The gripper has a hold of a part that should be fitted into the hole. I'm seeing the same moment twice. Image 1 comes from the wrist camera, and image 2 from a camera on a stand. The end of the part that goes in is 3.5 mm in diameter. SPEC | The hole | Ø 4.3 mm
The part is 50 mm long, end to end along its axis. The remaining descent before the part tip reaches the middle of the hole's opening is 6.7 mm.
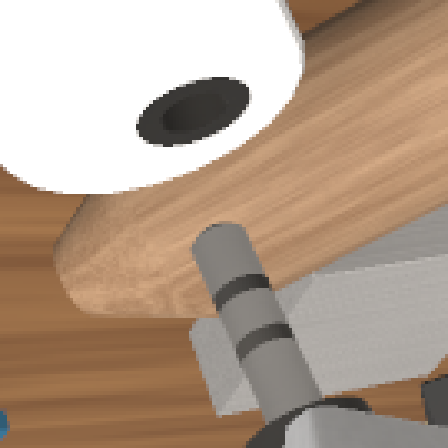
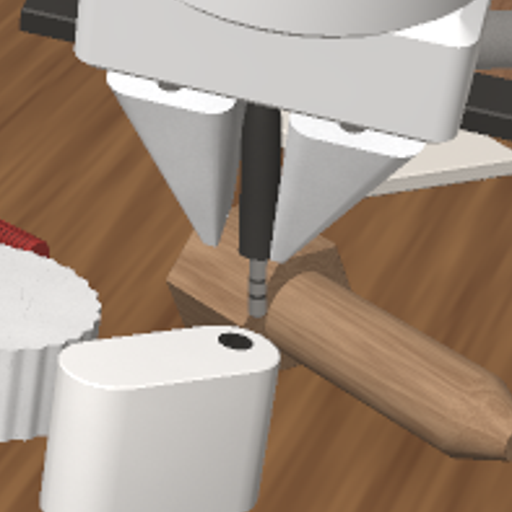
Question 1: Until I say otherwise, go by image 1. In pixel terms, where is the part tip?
[215, 234]
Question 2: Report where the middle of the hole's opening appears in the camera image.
[193, 112]
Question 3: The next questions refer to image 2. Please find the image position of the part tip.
[256, 315]
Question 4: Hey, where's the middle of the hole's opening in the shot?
[235, 341]
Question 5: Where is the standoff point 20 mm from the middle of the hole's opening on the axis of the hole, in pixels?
[249, 254]
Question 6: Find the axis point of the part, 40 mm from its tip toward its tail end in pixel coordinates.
[261, 134]
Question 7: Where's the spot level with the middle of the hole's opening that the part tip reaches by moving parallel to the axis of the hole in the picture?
[252, 343]
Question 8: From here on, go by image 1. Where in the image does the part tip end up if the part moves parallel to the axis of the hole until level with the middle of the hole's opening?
[181, 141]
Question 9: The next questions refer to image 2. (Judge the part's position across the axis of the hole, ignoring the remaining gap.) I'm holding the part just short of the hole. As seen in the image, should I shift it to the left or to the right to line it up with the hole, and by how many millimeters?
To the left, 3.3 mm
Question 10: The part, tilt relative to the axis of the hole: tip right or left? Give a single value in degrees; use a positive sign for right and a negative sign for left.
6.4
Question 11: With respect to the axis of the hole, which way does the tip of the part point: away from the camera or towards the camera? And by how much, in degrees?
towards, 0.9 degrees
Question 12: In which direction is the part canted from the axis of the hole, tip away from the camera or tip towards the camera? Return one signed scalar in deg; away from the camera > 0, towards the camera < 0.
-0.9
